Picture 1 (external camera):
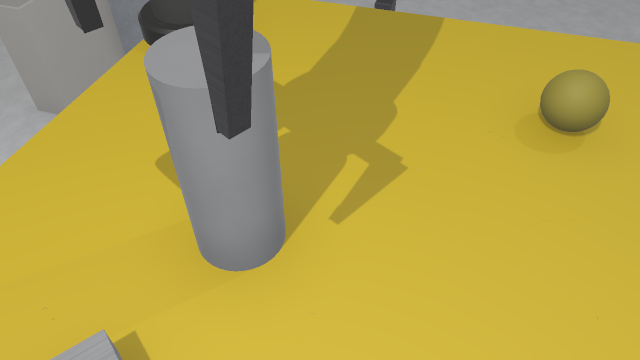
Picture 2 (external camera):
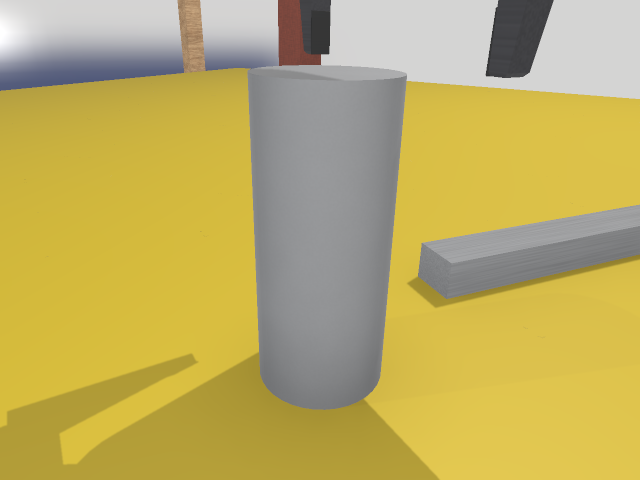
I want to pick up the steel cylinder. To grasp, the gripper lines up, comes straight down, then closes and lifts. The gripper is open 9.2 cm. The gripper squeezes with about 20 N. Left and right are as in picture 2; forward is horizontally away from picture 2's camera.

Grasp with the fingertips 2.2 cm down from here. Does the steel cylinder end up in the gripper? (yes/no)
no
